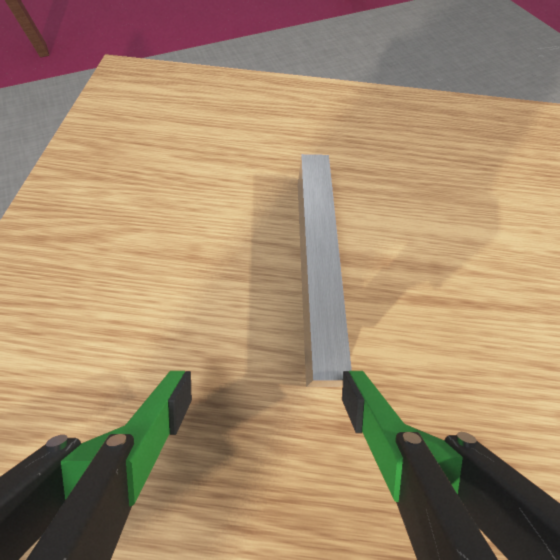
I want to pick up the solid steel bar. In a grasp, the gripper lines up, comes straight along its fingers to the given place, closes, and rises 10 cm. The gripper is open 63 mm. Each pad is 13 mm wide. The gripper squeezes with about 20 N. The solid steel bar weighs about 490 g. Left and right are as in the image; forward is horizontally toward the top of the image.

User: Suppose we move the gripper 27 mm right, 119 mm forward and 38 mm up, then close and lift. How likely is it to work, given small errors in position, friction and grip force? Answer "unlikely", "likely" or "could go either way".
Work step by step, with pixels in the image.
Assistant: Open fingertips: (262, 113) and (393, 117)
Their height above the table: 68 mm
Way in: clear.
Between the pads: nothing. They close 66 mm to the side of it.
Answer: unlikely

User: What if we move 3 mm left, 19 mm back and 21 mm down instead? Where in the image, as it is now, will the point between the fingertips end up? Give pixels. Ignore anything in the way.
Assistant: (259, 434)

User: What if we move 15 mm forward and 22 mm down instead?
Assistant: (268, 359)
